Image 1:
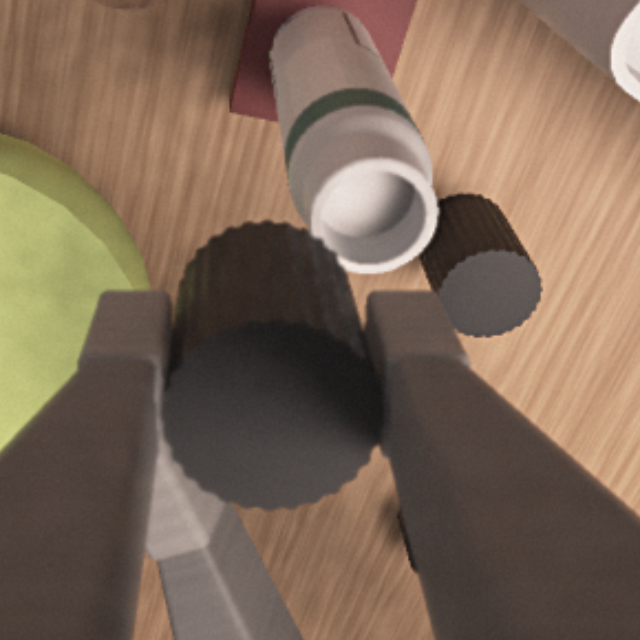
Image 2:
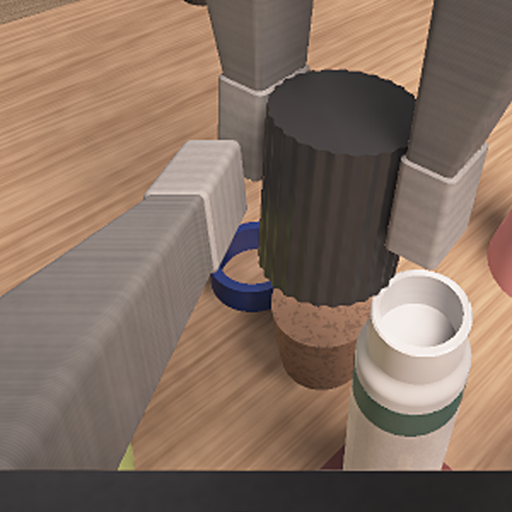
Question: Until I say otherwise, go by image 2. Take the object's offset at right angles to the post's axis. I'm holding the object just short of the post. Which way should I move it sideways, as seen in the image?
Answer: Right.

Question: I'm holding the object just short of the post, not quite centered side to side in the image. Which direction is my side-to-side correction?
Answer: Rightward.

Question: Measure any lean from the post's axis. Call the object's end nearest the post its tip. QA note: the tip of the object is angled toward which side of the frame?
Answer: Left

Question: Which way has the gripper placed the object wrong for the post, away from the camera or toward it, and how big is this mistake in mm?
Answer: Away from the camera, 1.1 mm.

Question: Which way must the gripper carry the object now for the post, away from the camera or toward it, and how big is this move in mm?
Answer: Toward the camera, 1.1 mm.

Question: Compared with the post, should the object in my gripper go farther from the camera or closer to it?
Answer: It should go closer to the camera.

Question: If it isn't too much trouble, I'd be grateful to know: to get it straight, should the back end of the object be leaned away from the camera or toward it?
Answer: Toward

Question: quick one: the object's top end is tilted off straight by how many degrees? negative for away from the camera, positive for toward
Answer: -7°
